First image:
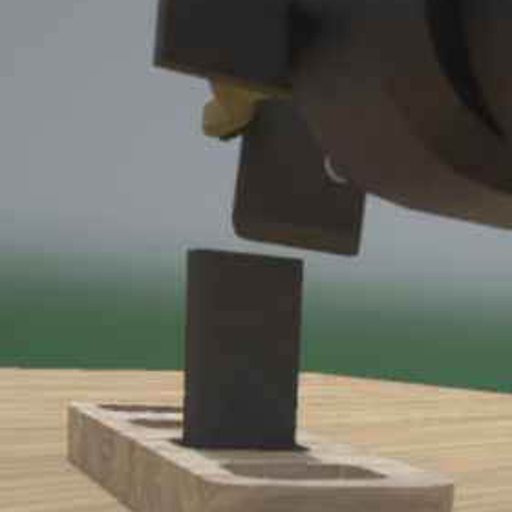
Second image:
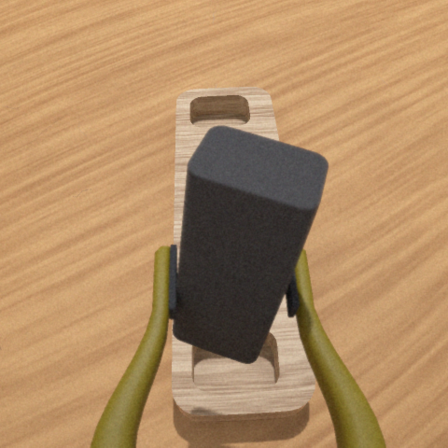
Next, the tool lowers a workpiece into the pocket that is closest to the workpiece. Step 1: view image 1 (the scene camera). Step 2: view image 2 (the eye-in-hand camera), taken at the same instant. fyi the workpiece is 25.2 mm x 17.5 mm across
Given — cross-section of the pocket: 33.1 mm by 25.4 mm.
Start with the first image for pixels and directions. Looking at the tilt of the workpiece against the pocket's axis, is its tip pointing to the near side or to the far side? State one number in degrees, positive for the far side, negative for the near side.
-11
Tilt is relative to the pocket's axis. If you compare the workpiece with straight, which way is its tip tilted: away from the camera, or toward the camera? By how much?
Toward the camera, 11 degrees
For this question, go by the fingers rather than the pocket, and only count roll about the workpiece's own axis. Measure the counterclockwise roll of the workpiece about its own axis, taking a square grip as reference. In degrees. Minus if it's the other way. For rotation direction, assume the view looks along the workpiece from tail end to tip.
-21
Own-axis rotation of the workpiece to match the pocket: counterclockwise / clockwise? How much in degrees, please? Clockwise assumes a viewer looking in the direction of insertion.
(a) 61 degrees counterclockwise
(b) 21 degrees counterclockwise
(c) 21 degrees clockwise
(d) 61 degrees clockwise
b
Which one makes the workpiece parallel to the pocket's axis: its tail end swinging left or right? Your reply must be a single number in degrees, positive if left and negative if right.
5
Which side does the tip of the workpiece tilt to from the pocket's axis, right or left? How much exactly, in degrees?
Left, 5 degrees
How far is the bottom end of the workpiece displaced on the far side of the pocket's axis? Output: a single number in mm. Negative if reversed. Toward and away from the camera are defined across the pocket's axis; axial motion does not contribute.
-5.9
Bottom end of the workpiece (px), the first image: (297, 237)
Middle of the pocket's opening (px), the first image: (303, 471)
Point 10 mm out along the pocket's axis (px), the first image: (305, 424)
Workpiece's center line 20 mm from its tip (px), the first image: (309, 139)
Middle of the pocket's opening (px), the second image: (235, 360)
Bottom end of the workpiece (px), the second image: (221, 327)
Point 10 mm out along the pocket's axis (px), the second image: (235, 352)
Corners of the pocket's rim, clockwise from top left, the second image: (191, 331), (275, 327), (281, 389), (192, 393)
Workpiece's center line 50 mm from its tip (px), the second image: (252, 202)
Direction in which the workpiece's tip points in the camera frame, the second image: [-0.07, 0.74, 0.67]
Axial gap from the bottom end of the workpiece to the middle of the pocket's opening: 47.9 mm
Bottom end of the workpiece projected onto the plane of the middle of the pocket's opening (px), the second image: (222, 371)
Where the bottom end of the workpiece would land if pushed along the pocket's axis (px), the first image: (287, 473)
